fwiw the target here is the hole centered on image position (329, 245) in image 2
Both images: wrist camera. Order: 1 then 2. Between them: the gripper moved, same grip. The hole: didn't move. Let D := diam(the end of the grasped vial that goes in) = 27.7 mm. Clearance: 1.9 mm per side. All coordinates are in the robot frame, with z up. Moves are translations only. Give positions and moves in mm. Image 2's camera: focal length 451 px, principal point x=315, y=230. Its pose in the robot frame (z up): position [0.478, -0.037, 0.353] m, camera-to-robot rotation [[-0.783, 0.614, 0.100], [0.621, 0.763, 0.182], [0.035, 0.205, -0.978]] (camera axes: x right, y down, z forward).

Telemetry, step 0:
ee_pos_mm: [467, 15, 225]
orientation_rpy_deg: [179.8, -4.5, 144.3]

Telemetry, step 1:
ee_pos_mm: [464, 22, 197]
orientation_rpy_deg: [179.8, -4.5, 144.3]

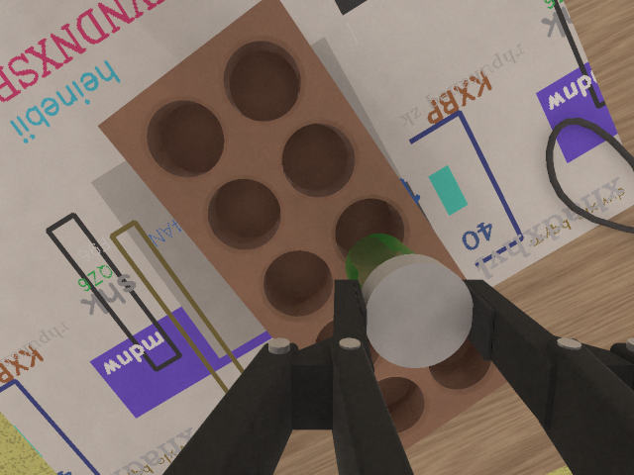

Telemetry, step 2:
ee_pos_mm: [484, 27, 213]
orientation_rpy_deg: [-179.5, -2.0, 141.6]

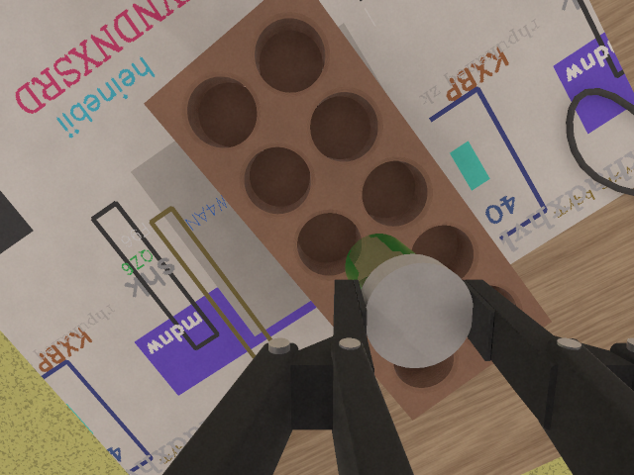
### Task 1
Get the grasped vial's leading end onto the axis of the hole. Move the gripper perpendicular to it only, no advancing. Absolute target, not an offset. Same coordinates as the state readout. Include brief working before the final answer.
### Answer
Now at [484, 27, 213]
Move by [13, -13, 0]
x: 484 + 13 = 497
y: 27 - 13 = 14
z: 213 + 0 = 213
=> [497, 14, 213]

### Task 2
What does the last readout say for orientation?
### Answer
[-179.5, -2.0, 141.6]

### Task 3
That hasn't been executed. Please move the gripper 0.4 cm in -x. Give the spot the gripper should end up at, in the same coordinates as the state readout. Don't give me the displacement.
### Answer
[480, 27, 213]

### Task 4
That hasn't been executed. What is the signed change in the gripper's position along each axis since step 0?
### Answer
[17, 12, -12]
